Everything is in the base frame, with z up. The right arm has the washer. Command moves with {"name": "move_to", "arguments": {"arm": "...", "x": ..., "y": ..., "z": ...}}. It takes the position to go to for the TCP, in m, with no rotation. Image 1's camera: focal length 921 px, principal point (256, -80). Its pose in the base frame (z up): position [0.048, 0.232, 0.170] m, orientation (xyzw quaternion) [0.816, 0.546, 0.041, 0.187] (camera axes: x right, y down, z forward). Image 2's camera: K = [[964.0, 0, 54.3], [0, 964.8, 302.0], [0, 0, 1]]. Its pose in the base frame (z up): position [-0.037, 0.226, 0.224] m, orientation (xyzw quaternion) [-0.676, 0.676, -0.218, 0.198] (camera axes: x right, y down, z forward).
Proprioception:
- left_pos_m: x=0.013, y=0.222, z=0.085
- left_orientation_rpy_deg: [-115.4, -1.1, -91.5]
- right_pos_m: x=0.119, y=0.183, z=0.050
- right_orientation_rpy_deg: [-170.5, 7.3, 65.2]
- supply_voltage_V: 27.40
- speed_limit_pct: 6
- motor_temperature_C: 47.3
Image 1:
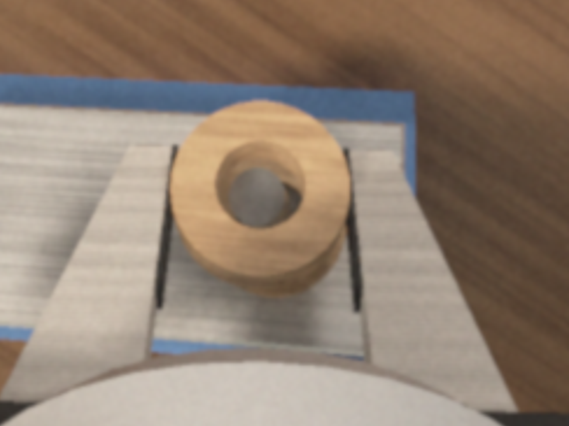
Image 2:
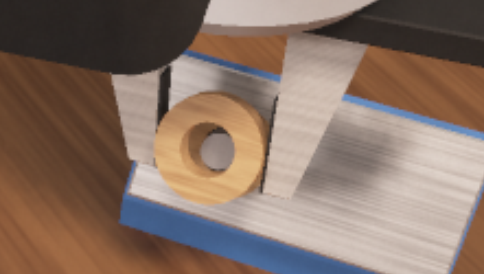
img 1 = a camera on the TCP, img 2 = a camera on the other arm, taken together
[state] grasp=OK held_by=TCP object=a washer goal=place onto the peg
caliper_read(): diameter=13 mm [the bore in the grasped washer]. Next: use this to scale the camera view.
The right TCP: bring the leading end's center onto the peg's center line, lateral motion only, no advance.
{"name": "move_to", "arguments": {"arm": "right", "x": 0.118, "y": 0.182, "z": 0.049}}
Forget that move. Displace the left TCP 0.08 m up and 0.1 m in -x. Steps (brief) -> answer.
Now at x=0.013, y=0.222, z=0.085
Move by x=-0.100, y=0.000, z=0.080
x: 0.013 - 0.100 = -0.087
y: 0.222 + 0.000 = 0.222
z: 0.085 + 0.080 = 0.165
Answer: {"name": "move_to", "arguments": {"arm": "left", "x": -0.087, "y": 0.222, "z": 0.165}}
